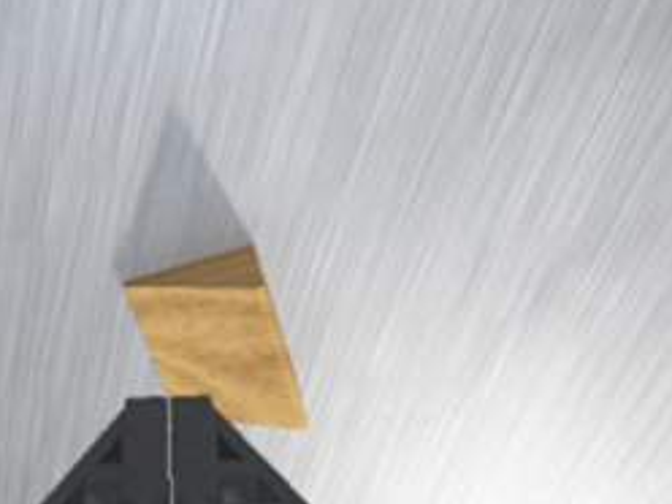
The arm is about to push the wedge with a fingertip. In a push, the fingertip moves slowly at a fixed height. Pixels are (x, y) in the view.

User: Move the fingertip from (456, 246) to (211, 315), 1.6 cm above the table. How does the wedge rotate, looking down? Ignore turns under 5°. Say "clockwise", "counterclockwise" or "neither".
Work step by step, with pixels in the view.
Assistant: In the view, it goes mostly left.
The center of mass is at (231, 343). Projected to the push's height, it's at (234, 361).
The push's line passes above the center of mass.
Pushing left, above the center of mass, turns it counterclockwise.
Answer: counterclockwise
